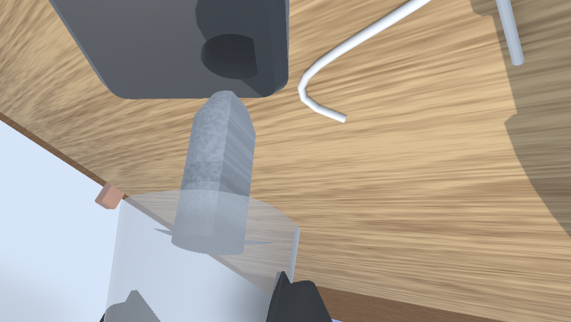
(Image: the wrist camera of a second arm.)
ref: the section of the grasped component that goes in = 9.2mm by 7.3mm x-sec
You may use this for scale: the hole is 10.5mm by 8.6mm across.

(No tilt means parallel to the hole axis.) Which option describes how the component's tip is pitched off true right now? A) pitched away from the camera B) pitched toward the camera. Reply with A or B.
B
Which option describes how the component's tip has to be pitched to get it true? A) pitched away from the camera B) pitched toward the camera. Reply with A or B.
A
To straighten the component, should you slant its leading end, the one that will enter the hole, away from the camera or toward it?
away
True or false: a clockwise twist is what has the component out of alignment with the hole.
False
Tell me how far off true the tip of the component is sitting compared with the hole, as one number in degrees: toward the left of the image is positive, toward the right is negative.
-3°
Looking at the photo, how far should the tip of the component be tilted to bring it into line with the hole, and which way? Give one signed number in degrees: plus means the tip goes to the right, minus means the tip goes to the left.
-3°
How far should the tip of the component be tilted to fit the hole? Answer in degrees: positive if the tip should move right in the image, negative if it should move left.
-3°
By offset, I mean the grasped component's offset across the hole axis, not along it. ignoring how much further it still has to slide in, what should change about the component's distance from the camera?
make it farther
